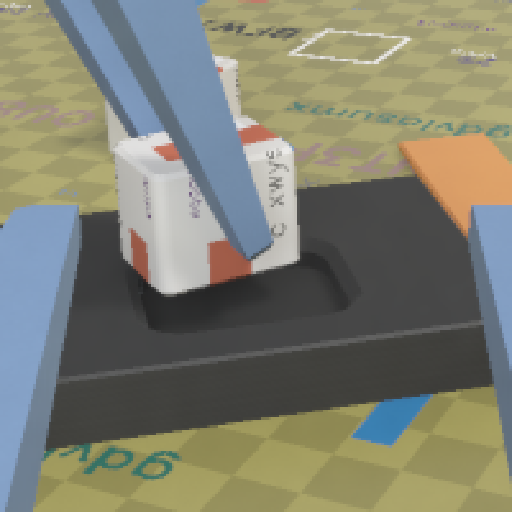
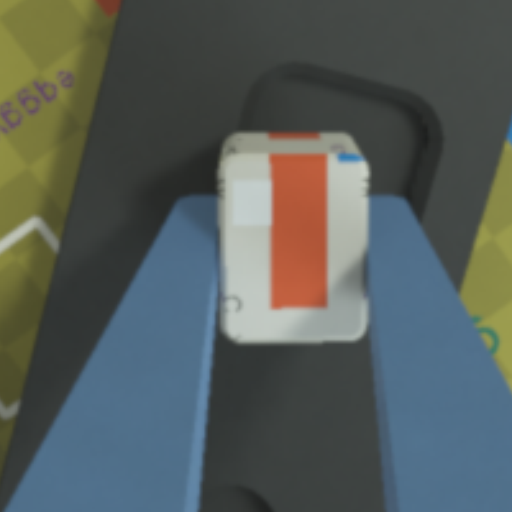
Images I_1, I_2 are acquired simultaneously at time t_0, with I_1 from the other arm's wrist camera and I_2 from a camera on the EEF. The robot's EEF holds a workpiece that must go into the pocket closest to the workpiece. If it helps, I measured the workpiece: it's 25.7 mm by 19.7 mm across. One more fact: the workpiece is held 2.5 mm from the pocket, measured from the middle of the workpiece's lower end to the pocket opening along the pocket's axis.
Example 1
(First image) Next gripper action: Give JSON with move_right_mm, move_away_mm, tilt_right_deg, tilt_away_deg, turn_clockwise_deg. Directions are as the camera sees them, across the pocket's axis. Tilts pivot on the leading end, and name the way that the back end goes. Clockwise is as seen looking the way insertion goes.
{"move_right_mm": 4.9, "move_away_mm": -4.0, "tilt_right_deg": 0, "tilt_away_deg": 0, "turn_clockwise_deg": 15}
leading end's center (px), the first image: [210, 260]
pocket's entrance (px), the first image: [241, 281]
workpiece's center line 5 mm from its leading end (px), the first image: [208, 233]
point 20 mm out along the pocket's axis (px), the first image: [234, 171]
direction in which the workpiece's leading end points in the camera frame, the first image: [0.04, 0.94, 0.33]
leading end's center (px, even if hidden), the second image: [289, 215]
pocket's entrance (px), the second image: [325, 193]
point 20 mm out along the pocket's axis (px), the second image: [334, 222]
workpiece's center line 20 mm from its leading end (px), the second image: [293, 248]
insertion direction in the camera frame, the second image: [-0.03, -0.14, 0.99]
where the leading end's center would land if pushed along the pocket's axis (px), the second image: [288, 212]
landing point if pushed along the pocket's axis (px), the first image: [211, 273]
